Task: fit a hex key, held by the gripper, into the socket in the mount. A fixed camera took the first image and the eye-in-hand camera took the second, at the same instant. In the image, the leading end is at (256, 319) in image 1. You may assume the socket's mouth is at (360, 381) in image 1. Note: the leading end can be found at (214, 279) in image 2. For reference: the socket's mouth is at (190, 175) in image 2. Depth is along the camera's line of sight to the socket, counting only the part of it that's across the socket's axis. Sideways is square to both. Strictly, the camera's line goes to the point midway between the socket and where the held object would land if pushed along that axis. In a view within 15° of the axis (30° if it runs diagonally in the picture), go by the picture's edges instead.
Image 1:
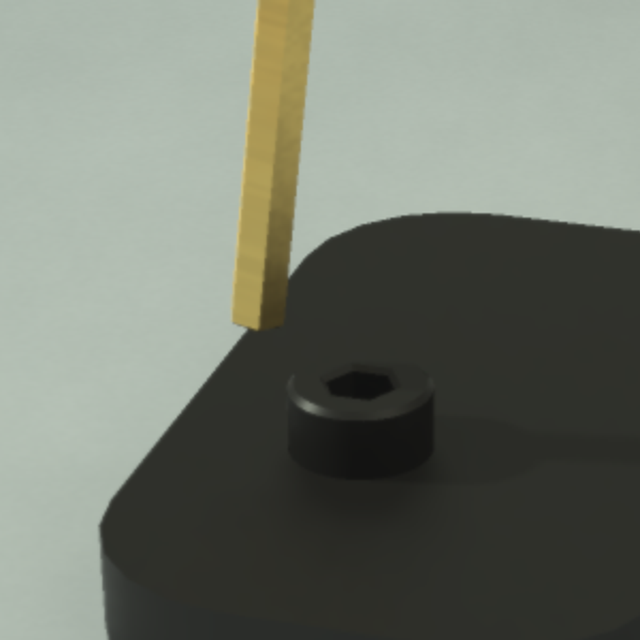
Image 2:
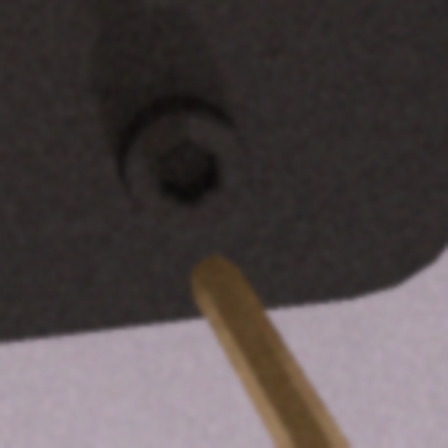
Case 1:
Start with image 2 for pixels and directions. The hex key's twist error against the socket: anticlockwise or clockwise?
The twist error is clockwise.
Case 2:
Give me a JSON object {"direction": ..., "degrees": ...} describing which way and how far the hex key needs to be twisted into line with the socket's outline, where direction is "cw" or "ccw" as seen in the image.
{"direction": "ccw", "degrees": 8.2}
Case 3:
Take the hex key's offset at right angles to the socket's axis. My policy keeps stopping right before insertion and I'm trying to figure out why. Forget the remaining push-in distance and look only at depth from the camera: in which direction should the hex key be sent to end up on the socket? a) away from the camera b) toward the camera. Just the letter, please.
b
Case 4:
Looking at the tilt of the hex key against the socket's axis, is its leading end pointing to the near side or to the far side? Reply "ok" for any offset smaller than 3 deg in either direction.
Far side
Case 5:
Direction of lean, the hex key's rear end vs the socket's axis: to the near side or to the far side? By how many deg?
Near side, 6.5 deg
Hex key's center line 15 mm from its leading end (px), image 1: (276, 101)
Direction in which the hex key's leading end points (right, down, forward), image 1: [-0.11, 0.82, 0.57]
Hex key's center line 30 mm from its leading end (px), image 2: (282, 395)
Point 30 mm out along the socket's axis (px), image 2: (269, 323)
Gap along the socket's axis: 3.6 mm
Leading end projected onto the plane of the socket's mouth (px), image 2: (205, 262)
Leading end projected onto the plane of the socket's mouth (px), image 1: (258, 370)
